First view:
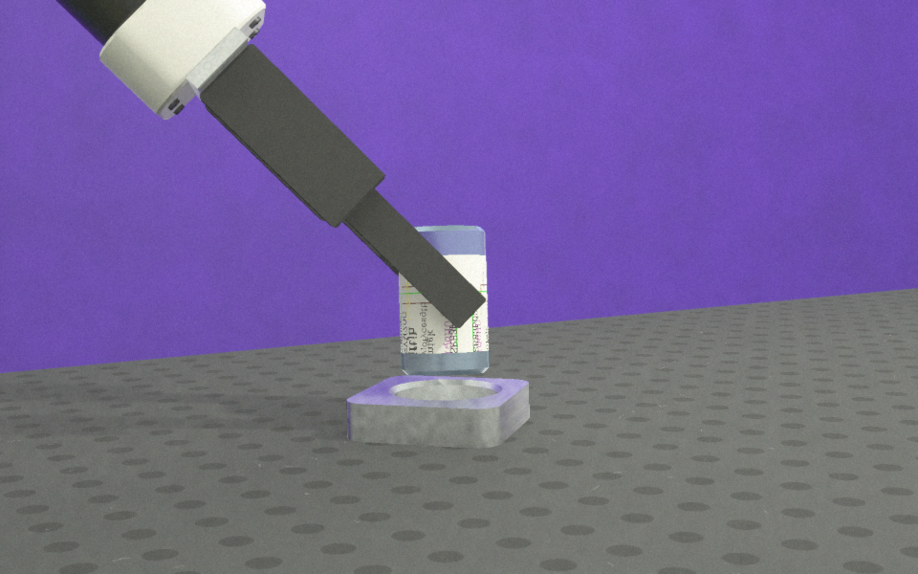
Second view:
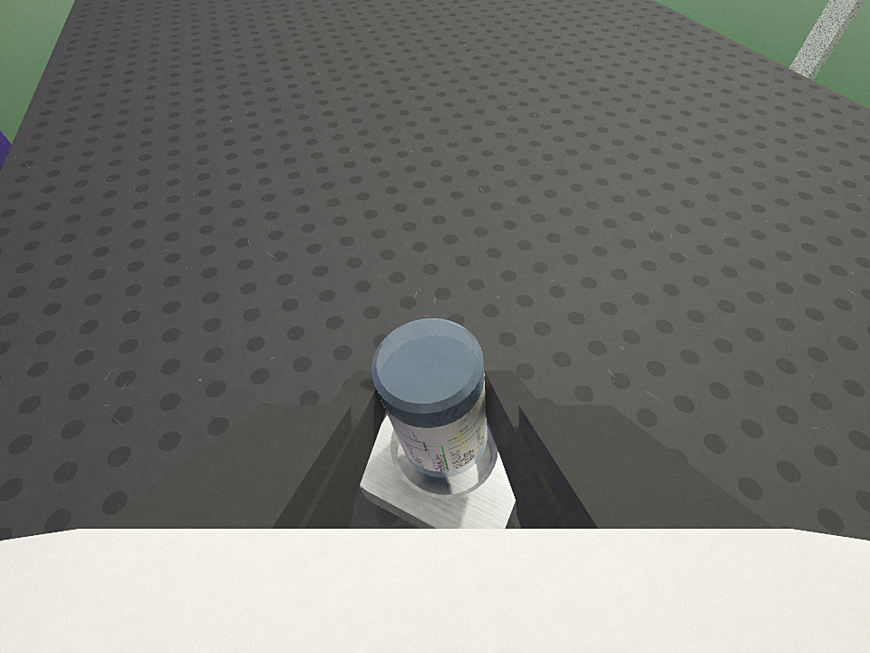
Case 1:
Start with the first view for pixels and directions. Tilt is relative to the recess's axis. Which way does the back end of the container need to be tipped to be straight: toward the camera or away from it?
The back end needs to be tipped toward the camera.
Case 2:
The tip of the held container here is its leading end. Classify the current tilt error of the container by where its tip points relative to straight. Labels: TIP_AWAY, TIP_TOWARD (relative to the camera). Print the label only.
TIP_TOWARD
